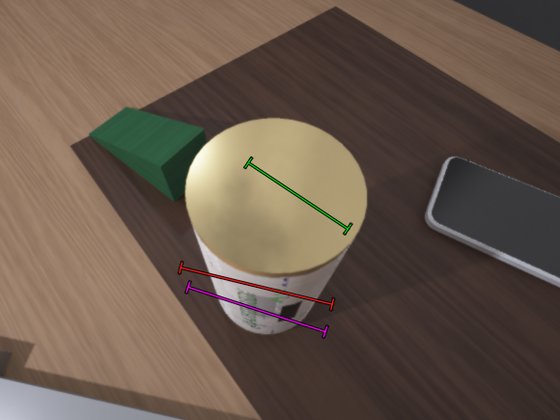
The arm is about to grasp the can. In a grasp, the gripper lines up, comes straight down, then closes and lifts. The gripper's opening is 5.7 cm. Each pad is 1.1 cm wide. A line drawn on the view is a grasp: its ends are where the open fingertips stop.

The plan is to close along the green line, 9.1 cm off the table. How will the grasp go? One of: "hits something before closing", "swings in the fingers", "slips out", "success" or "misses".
hits something before closing
